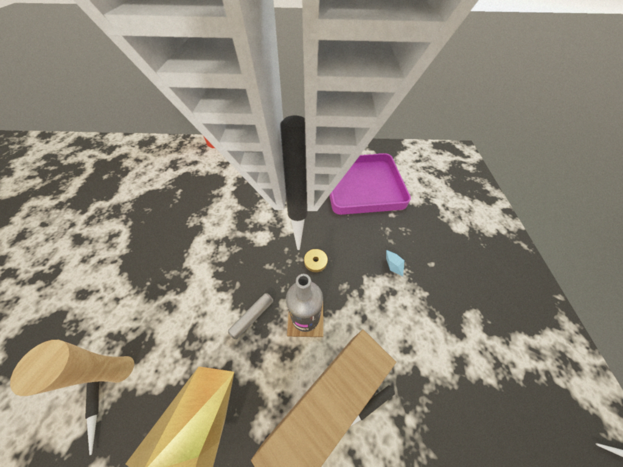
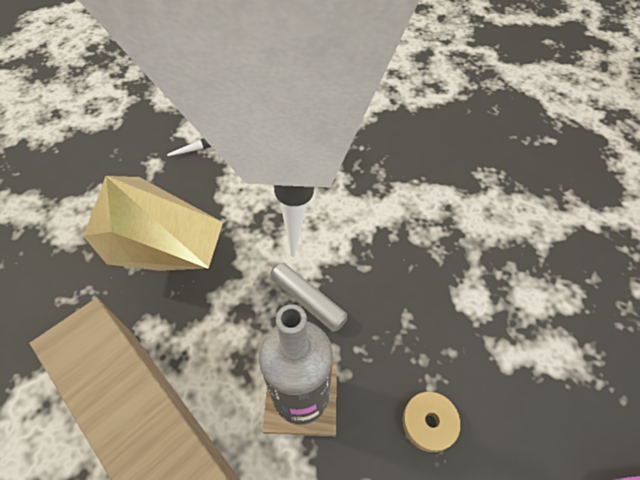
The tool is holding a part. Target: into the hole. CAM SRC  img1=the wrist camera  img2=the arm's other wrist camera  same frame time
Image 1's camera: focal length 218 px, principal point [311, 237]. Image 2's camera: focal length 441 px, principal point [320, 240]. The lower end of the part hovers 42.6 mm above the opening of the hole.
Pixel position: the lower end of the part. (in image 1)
[298, 248]
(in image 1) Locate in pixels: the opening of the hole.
[303, 280]
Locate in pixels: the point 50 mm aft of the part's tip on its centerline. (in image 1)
[296, 179]
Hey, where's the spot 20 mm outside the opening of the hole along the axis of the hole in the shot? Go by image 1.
[302, 269]
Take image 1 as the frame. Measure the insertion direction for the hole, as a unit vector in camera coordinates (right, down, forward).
[-0.01, 0.54, 0.84]
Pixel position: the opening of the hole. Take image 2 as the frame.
[291, 318]
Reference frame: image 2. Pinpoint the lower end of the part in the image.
[293, 254]
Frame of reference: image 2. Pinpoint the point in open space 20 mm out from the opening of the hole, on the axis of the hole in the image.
[287, 294]
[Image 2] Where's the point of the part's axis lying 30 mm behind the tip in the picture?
[294, 191]
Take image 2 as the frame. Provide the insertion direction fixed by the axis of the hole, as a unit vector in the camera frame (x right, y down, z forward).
[0.00, 0.54, 0.84]
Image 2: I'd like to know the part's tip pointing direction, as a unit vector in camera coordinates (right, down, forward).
[-0.06, 0.51, 0.86]
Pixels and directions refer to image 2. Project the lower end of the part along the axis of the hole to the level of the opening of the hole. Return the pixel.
[298, 313]
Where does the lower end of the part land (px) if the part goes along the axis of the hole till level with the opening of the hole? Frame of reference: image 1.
[301, 277]
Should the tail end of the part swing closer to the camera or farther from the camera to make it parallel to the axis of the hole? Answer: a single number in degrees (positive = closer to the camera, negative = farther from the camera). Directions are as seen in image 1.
3
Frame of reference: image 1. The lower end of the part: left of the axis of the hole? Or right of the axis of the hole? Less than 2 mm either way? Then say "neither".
neither
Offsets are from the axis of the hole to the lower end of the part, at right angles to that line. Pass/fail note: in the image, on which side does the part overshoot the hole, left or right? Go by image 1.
Left
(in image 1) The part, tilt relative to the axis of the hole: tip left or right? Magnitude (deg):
Left, 2°
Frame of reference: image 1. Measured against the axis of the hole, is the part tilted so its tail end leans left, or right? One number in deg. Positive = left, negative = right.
-2
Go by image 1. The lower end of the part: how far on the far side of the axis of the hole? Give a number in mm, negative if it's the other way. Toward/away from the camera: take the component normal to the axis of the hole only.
3
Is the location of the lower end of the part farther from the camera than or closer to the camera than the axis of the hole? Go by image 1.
Farther
